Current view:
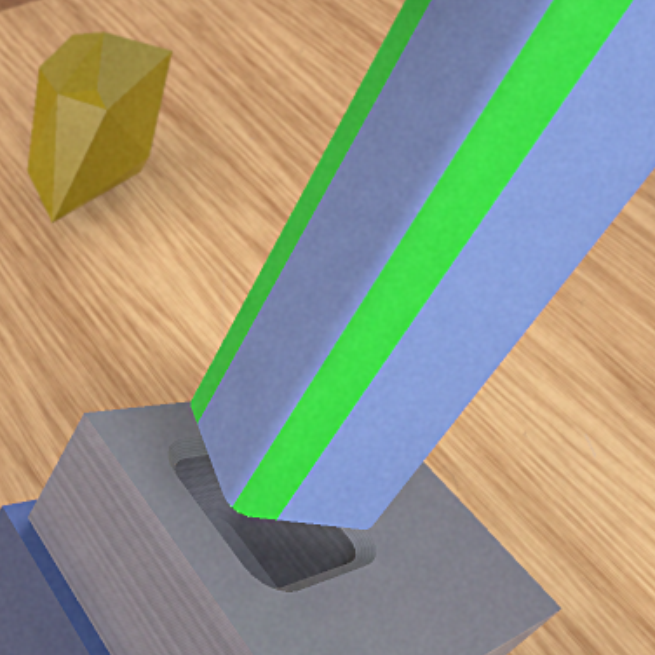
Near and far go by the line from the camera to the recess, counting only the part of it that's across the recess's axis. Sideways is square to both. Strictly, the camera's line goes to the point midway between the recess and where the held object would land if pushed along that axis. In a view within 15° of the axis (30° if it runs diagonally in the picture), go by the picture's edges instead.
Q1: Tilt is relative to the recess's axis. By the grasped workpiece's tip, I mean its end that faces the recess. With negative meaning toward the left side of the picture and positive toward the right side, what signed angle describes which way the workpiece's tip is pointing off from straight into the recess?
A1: +3°
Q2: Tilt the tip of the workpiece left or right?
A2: Left
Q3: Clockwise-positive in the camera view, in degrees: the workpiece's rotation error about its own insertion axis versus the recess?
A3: 23°
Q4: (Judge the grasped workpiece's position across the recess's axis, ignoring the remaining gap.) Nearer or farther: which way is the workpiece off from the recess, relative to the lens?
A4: Nearer
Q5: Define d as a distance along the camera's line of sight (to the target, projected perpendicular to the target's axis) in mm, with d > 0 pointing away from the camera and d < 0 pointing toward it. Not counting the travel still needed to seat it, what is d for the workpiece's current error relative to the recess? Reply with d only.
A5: -6.7
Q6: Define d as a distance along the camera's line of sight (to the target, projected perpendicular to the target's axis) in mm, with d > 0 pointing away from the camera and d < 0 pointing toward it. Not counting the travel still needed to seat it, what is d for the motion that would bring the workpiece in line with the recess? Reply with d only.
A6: 6.7
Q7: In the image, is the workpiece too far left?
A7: Yes
